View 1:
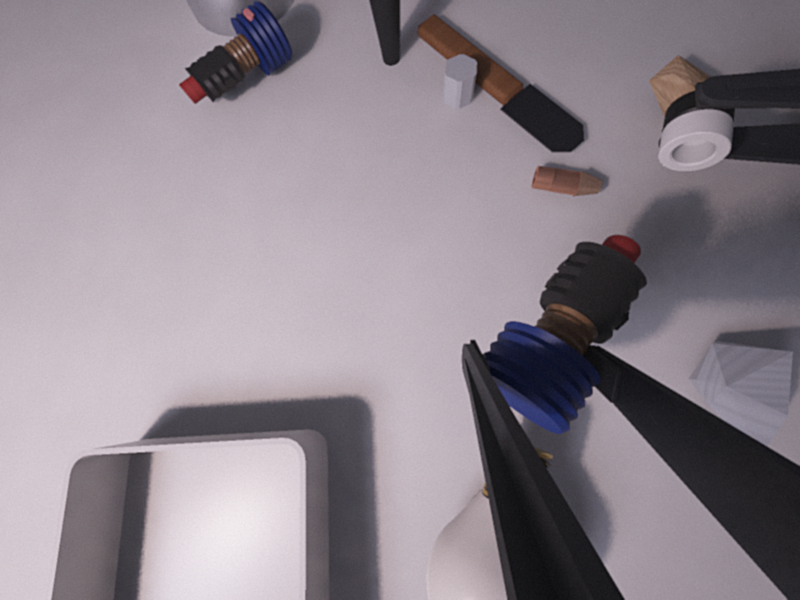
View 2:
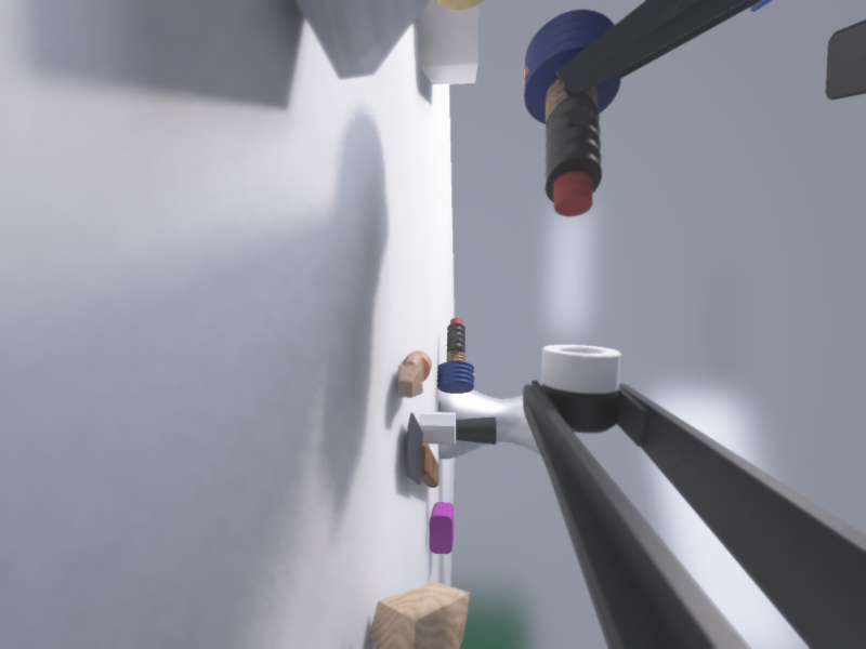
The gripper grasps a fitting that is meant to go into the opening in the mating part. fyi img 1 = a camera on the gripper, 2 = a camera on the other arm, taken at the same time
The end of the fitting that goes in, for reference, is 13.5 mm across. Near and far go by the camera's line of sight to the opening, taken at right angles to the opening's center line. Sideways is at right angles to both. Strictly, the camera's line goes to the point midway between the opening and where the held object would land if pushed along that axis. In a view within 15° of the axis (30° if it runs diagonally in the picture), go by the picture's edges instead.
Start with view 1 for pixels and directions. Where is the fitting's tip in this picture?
[622, 246]
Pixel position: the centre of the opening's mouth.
[692, 153]
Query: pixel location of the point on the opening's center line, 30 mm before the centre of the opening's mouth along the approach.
[684, 216]
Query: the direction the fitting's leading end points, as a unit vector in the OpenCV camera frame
[0.62, -0.76, 0.20]
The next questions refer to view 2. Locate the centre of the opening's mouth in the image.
[580, 349]
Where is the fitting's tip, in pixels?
[573, 207]
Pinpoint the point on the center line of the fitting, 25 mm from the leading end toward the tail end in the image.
[571, 150]
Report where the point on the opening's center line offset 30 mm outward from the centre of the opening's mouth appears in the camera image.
[585, 256]
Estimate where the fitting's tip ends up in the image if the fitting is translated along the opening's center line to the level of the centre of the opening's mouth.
[566, 341]
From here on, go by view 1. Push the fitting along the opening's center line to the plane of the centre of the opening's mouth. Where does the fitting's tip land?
[640, 141]
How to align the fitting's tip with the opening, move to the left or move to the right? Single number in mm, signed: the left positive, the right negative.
-18.5
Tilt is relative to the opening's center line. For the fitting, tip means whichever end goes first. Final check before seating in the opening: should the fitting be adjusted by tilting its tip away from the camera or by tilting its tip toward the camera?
It should be adjusted by tilting its tip 12° toward the camera.
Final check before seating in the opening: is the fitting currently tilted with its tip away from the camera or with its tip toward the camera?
It is tilted with its tip 12° away from the camera.
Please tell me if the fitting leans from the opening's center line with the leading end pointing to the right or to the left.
Right
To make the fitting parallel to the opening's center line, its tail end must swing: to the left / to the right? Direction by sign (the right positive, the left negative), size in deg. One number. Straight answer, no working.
18
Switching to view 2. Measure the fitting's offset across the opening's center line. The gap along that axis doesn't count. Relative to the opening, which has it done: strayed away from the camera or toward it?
away
